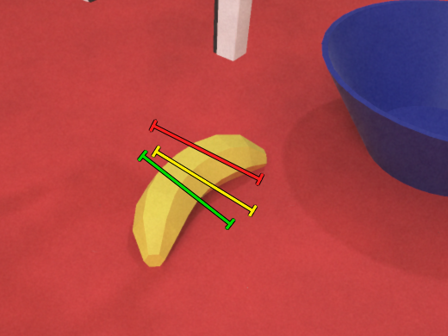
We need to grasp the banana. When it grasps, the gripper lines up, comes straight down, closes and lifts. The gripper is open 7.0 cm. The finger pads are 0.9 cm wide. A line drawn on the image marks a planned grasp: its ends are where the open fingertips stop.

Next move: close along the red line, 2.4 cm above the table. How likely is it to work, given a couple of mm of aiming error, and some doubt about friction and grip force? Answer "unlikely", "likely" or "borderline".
unlikely
